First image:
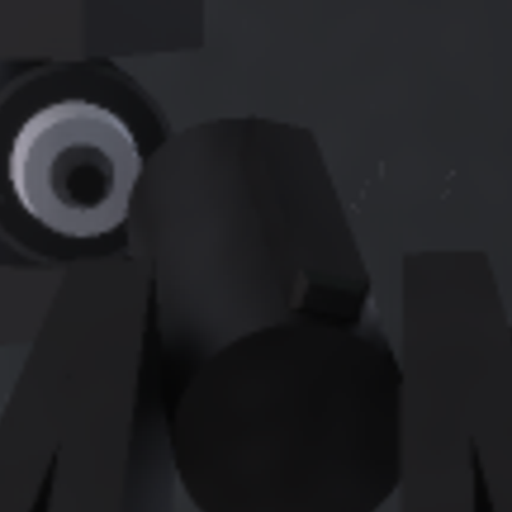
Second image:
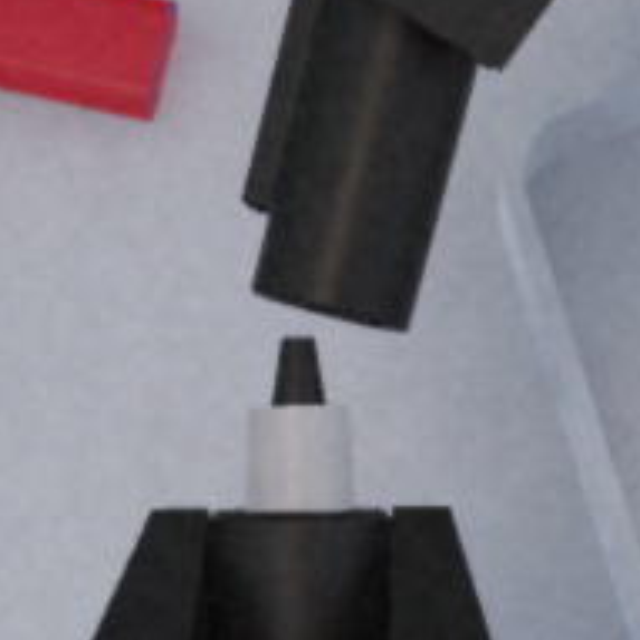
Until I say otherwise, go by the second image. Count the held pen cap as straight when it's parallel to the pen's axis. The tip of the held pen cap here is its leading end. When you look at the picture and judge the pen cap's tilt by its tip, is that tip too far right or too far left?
The tip is too far left.

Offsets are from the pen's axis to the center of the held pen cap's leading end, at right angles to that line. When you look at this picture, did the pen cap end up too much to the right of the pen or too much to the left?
right

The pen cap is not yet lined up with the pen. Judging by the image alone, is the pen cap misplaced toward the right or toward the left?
Toward the right

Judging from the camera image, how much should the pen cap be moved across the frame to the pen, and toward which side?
2.4 mm toward the left

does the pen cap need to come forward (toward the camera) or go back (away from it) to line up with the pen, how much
forward, 8.5 mm

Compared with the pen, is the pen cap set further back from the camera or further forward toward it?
Further back
